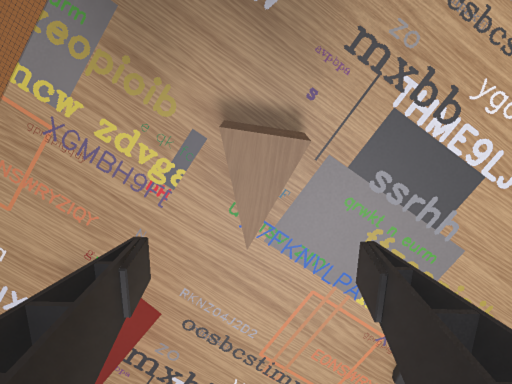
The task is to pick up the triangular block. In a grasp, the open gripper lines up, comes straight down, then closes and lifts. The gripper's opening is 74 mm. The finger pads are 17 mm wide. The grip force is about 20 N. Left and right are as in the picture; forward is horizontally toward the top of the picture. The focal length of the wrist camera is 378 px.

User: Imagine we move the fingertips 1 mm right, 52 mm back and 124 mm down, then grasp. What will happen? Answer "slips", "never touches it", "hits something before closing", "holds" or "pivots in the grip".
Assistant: holds

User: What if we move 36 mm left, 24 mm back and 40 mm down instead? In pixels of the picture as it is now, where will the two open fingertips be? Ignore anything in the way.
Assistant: (101, 265) and (257, 268)

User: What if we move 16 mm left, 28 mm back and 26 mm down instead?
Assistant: (135, 287) and (302, 290)

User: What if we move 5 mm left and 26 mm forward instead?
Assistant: (128, 187) and (348, 191)

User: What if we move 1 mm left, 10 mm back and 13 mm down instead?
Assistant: (159, 266) and (345, 269)

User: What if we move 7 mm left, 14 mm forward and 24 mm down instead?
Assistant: (147, 199) and (328, 203)

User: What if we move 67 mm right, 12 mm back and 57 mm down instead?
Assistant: (313, 228) and (458, 231)

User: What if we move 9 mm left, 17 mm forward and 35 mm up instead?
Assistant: (73, 260) and (361, 266)
